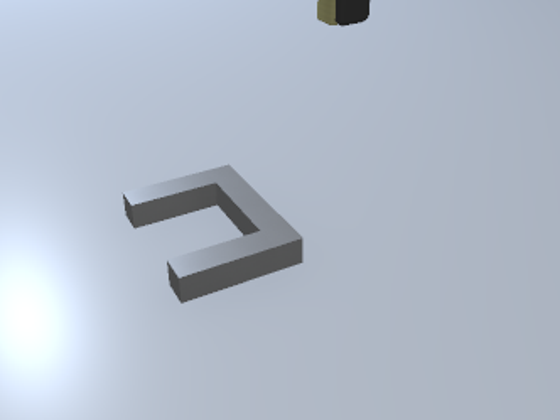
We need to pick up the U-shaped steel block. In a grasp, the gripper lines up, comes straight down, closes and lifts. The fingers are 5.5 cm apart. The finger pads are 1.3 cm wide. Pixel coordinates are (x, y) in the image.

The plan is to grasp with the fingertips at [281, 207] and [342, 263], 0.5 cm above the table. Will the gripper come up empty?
Yes.
